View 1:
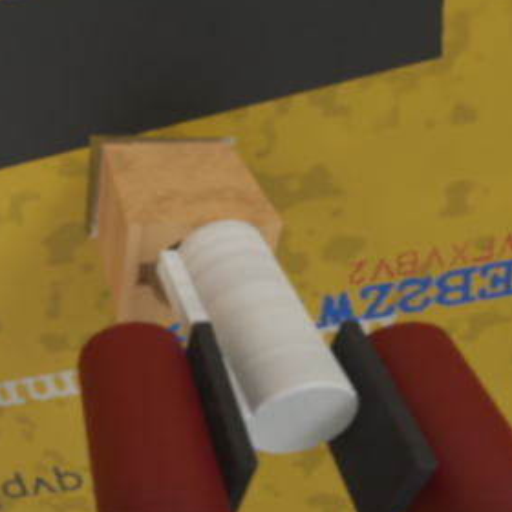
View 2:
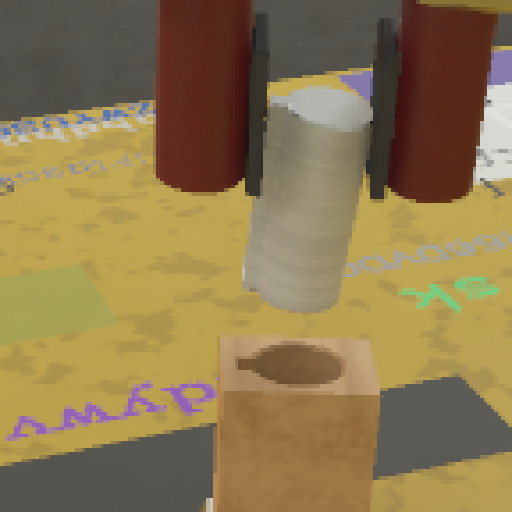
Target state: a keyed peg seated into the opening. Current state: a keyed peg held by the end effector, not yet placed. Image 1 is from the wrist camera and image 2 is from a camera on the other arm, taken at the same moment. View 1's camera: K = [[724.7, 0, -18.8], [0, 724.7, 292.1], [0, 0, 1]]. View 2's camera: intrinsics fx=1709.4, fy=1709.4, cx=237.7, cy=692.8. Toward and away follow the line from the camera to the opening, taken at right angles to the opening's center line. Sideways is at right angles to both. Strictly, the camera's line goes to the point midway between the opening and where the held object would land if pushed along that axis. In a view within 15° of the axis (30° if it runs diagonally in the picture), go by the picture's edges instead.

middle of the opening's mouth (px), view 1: [196, 275]
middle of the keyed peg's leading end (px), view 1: [216, 255]
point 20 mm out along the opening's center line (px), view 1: [228, 352]
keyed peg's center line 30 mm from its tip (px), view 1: [296, 411]
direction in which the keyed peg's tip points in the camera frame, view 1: [-0.09, -0.68, 0.73]
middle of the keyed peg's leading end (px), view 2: [296, 292]
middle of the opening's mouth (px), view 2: [298, 364]
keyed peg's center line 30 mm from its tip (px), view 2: [329, 116]
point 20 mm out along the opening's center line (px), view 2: [306, 244]
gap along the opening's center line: 8 mm
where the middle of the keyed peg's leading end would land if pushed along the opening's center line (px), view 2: [293, 339]
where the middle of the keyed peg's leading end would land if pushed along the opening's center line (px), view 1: [203, 227]
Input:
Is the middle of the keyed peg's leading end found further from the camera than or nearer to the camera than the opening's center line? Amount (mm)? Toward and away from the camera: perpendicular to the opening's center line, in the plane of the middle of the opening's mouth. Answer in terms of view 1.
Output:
nearer, 8 mm
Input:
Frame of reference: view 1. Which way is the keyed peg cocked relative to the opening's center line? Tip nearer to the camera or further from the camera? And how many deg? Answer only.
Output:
nearer, 9°
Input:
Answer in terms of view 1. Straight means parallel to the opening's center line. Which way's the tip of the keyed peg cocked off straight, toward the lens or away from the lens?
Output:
Toward
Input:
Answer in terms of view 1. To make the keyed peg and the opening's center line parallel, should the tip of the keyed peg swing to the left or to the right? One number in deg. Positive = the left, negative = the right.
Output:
-1
